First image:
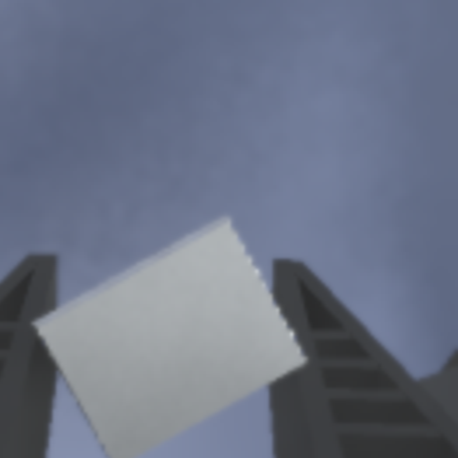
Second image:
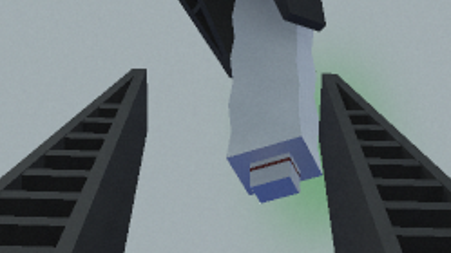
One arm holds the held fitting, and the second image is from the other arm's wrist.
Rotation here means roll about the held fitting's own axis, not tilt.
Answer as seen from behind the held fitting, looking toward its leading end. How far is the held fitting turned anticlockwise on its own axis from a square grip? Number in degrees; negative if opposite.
+31

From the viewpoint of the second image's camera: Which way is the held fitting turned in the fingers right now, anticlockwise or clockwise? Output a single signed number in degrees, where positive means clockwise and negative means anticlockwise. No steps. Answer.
+31
